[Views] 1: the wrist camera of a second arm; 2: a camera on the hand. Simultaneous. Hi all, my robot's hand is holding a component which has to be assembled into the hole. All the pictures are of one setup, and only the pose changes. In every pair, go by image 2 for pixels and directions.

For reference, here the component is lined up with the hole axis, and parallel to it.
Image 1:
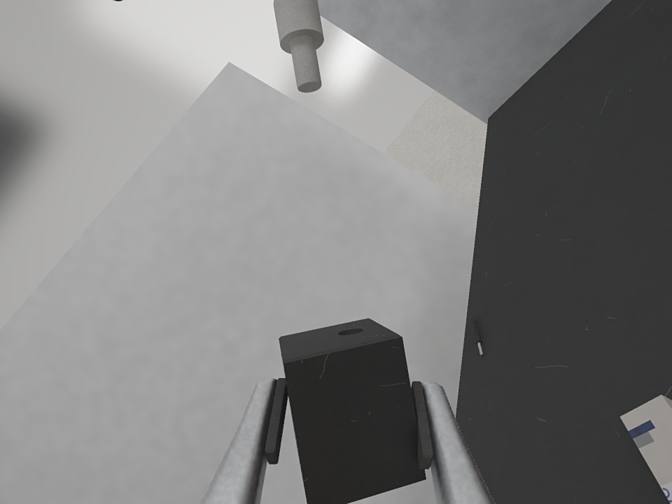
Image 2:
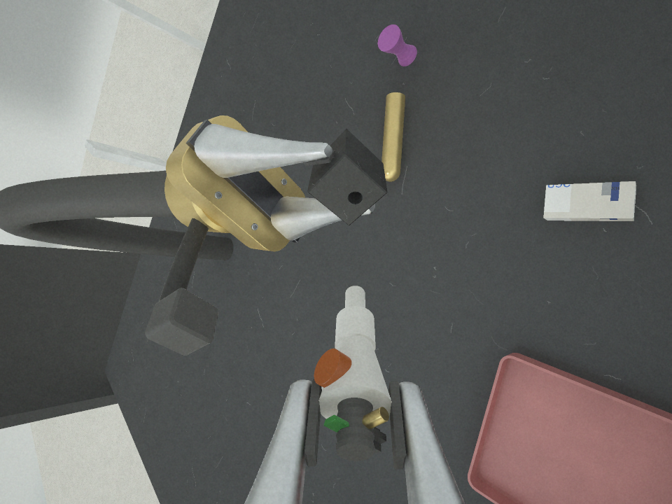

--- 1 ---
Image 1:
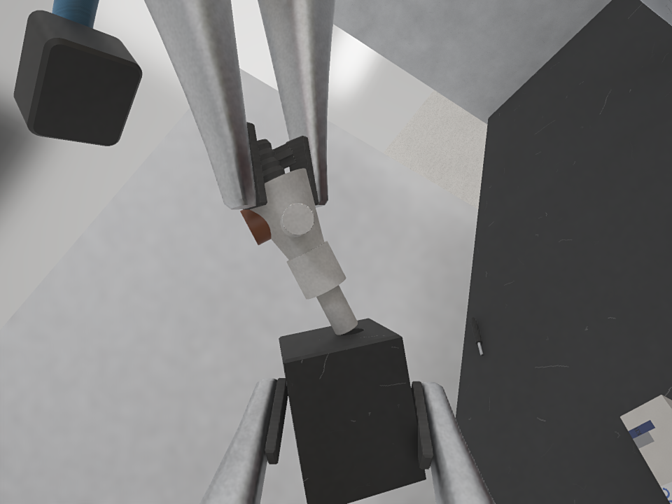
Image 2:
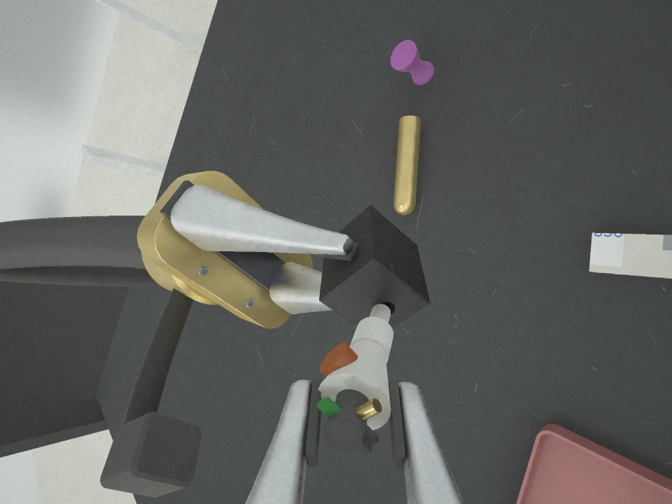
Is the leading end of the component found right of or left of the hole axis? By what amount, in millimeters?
left, 1 mm
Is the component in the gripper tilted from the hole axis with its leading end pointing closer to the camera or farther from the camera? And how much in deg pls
farther, 14 degrees
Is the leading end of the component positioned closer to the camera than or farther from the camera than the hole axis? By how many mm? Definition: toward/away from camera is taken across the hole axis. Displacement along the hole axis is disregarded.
0 mm
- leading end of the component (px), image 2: (381, 311)
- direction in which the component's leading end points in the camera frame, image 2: [0.28, -0.40, 0.87]

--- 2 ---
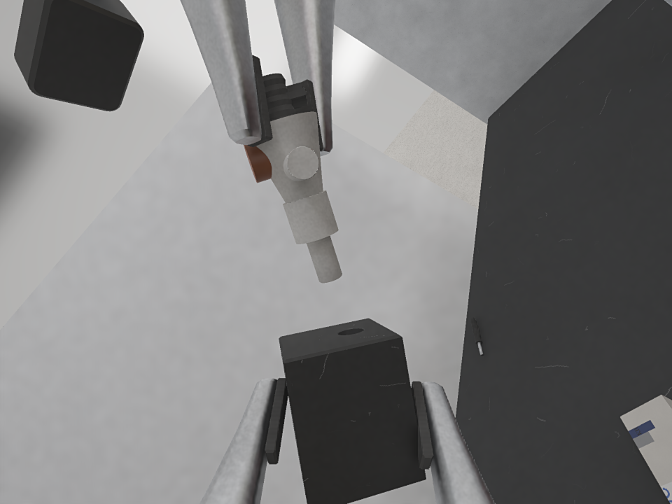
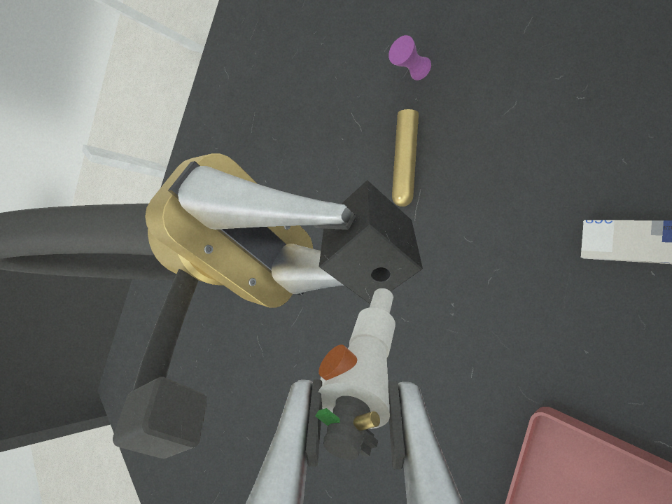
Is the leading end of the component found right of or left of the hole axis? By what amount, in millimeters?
0 mm
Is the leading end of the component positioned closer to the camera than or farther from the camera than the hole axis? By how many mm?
closer, 4 mm
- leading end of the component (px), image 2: (383, 295)
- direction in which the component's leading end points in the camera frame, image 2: [0.29, -0.57, 0.77]

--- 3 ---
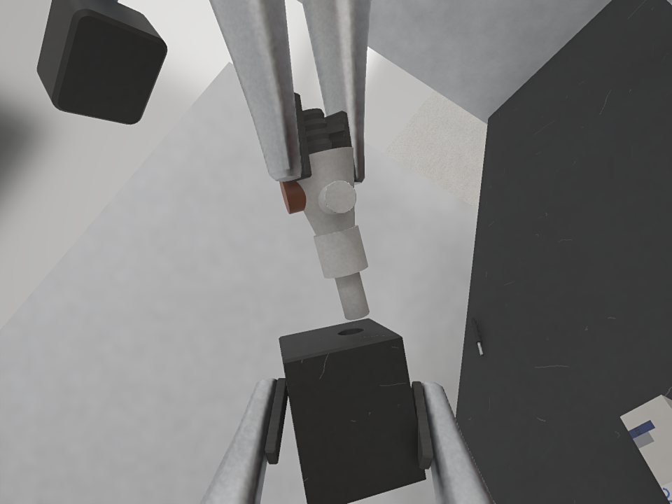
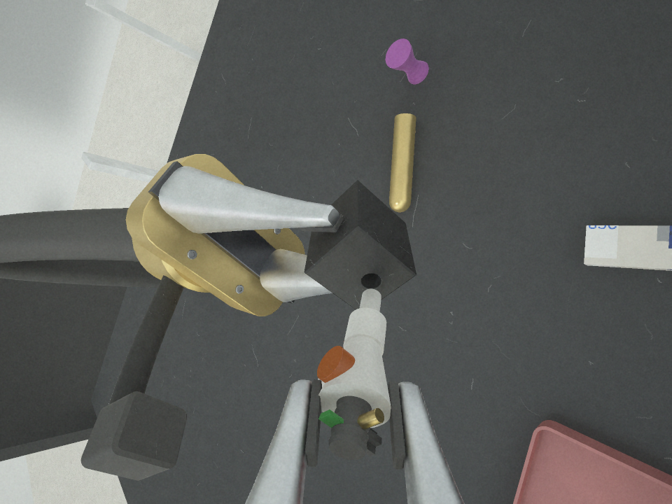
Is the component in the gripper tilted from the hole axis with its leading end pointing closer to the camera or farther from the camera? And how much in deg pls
farther, 1 degree
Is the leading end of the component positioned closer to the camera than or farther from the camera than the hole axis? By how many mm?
farther, 3 mm
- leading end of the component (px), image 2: (371, 295)
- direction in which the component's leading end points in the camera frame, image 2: [0.19, -0.56, 0.81]

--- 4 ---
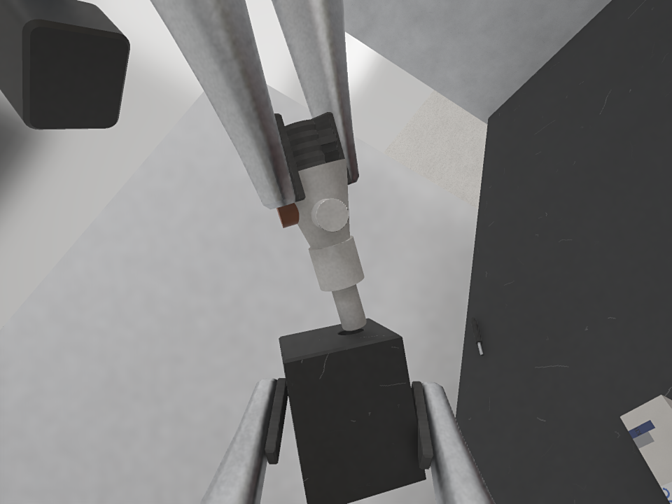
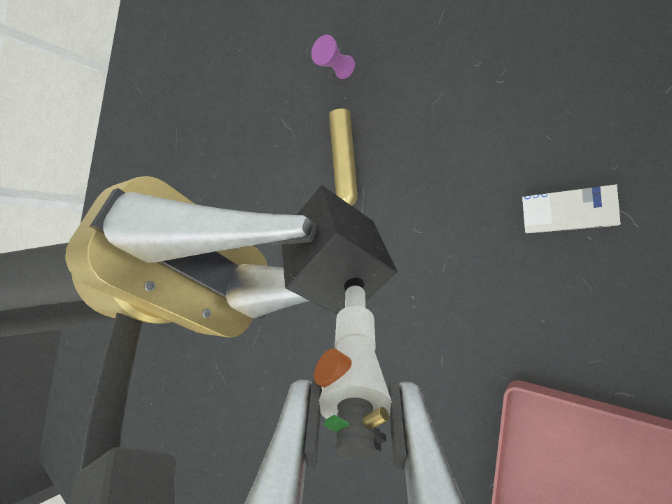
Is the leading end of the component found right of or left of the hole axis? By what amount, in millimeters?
0 mm
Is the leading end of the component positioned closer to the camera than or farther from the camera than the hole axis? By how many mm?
farther, 2 mm
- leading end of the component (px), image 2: (355, 292)
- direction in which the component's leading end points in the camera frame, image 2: [0.04, -0.59, 0.80]

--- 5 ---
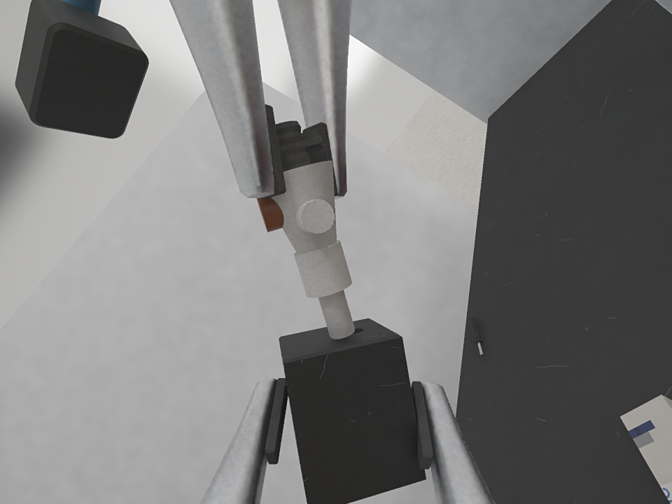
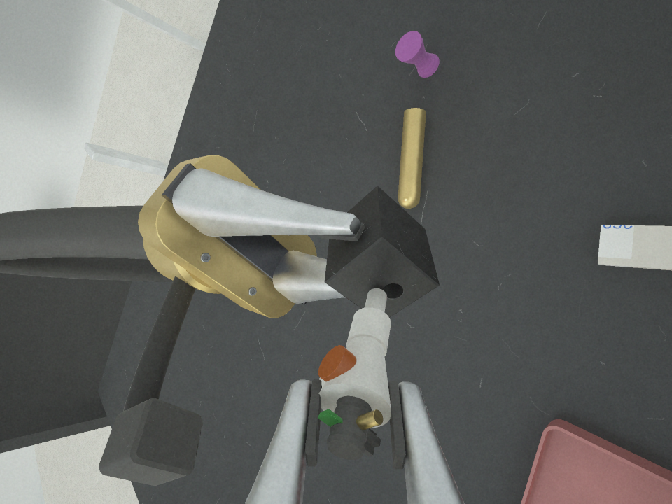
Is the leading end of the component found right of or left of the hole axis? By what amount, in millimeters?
left, 5 mm
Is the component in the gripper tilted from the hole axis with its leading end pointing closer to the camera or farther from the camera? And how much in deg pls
farther, 2 degrees
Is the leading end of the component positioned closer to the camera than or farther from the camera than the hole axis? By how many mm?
0 mm
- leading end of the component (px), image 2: (377, 295)
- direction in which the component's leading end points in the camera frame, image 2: [0.23, -0.57, 0.79]
